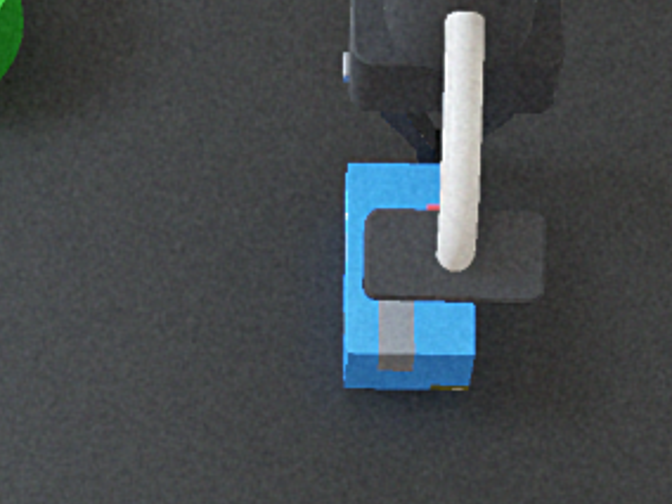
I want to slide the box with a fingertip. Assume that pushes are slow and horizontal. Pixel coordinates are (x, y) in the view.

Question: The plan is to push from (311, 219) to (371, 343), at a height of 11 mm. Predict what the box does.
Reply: It slides, and turns counterclockwise by about 10° (seen from above).
